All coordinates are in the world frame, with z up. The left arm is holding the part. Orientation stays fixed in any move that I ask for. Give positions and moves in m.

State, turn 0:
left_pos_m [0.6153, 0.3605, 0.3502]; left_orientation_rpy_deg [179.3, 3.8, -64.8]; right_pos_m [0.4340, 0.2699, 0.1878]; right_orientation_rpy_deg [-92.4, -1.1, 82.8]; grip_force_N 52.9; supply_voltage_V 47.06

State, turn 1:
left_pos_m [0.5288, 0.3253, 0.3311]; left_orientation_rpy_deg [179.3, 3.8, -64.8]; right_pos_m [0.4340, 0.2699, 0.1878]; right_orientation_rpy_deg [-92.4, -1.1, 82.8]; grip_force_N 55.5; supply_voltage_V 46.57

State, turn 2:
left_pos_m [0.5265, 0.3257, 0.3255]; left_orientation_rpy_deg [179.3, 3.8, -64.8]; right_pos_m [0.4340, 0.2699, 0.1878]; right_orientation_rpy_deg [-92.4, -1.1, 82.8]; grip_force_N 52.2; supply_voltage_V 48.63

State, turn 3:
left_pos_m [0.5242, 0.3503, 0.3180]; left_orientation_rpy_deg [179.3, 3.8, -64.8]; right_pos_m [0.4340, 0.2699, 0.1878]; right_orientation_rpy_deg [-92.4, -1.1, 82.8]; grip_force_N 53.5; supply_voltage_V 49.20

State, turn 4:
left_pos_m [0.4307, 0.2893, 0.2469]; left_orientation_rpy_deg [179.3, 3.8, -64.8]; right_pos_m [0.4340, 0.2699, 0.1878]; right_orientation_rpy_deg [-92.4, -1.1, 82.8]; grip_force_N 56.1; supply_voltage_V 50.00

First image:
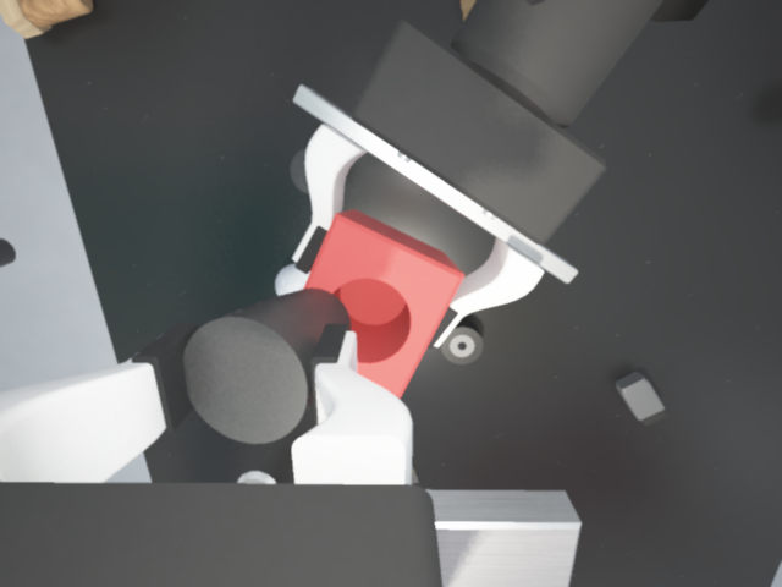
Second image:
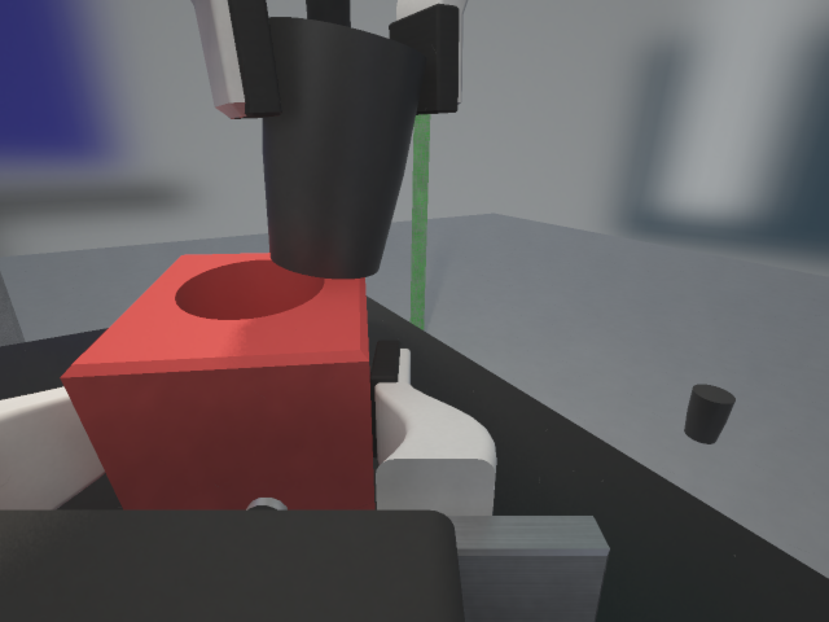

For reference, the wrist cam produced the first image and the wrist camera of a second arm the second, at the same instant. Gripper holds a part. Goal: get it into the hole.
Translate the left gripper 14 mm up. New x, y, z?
[0.4307, 0.2893, 0.2609]
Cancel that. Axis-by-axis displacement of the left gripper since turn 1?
[-0.0981, -0.0360, -0.0842]
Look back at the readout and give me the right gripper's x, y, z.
[0.4340, 0.2699, 0.1878]
